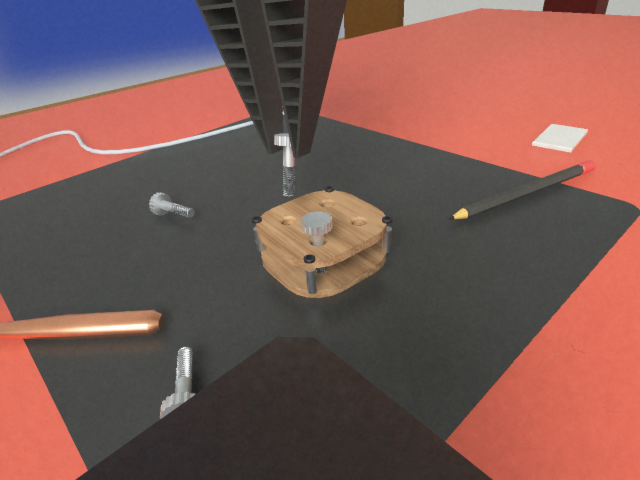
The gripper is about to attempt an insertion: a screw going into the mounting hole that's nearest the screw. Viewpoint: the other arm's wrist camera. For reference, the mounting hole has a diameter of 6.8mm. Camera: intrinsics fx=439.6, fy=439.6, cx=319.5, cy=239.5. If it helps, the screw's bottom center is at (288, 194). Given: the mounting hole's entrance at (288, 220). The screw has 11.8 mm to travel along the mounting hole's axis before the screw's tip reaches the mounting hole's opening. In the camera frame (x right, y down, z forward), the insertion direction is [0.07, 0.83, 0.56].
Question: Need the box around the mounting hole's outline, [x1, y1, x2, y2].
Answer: [281, 217, 294, 223]
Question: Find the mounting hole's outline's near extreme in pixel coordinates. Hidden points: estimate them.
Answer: (288, 223)
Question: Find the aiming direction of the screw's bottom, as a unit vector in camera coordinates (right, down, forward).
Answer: [-0.02, 0.94, 0.34]
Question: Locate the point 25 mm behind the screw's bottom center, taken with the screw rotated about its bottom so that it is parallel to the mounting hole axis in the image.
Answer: (283, 148)
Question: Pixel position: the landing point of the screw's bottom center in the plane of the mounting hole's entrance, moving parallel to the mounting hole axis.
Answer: (291, 214)
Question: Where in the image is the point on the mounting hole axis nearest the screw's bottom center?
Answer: (285, 200)
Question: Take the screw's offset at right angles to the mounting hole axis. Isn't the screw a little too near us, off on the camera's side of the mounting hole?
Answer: No
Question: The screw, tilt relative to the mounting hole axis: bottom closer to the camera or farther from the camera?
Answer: closer
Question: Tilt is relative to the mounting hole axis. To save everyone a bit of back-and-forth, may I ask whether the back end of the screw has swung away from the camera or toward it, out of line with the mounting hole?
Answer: Away
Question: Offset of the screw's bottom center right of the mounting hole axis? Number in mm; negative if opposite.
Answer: 2.0
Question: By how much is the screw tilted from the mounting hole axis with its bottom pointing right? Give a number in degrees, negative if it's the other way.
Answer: -6.8
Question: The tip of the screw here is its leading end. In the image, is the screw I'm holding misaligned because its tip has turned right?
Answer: No
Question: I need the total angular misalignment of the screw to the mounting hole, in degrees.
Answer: 15.1 deg
